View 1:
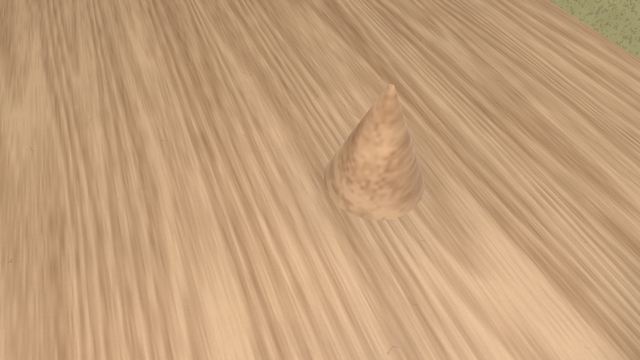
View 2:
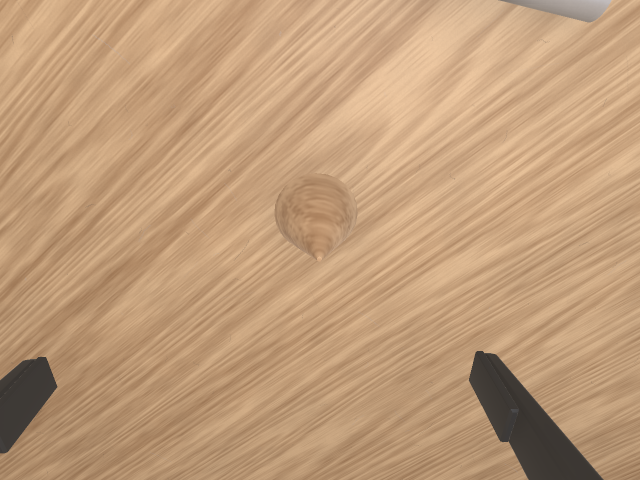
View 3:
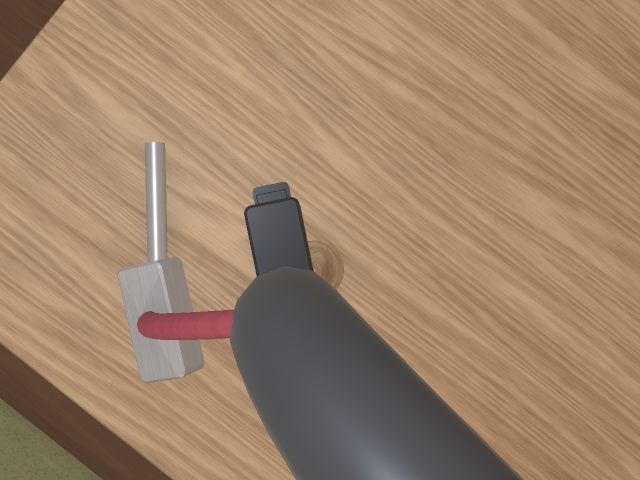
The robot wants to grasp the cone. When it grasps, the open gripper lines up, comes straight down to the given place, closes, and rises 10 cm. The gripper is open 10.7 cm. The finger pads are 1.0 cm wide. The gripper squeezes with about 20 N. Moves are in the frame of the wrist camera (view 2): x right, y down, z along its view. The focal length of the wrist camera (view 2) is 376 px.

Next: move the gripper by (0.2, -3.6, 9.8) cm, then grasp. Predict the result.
It's held firmly, and lifts cleanly.

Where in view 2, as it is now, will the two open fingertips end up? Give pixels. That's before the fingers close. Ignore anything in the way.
(192, 234) and (399, 233)

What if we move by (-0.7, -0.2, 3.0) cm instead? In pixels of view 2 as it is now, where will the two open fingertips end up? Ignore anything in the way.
(96, 332) and (416, 329)

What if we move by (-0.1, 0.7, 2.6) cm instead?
(107, 365) and (435, 361)
